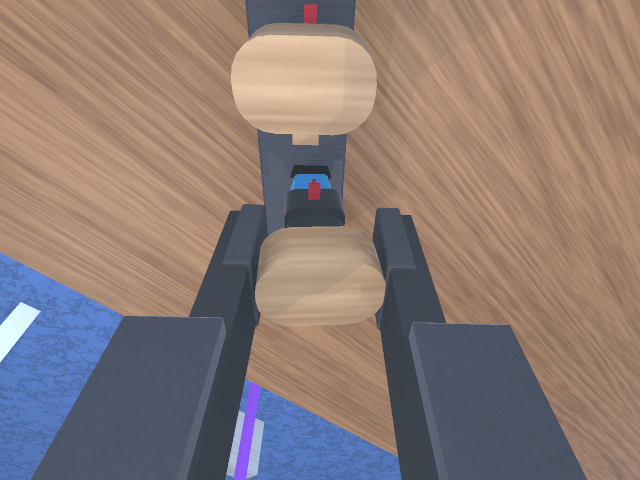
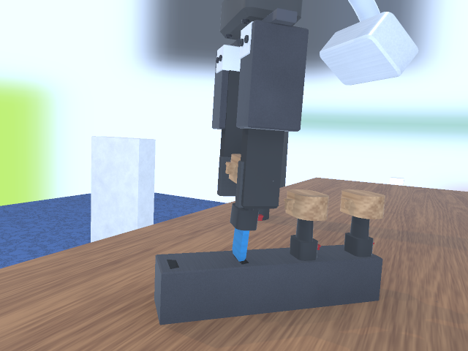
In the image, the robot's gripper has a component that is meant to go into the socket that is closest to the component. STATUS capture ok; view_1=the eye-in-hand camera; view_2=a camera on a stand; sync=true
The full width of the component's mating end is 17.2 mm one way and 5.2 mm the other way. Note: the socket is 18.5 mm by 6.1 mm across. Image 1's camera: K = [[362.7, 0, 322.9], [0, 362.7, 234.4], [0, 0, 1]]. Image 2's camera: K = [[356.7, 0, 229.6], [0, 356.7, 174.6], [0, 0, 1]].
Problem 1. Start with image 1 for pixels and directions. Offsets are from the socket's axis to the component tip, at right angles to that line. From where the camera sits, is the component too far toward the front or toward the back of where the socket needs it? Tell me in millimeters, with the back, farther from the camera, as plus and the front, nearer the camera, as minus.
+2 mm

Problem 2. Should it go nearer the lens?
Yes

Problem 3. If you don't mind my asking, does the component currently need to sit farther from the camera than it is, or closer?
closer

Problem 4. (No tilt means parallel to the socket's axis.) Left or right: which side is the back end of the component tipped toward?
Right

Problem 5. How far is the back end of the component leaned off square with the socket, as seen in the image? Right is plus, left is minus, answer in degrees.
4°

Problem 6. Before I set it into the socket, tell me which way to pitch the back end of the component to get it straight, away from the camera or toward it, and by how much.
Away from the camera by 3°

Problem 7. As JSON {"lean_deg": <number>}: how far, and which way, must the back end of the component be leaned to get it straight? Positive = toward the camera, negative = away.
{"lean_deg": -3}
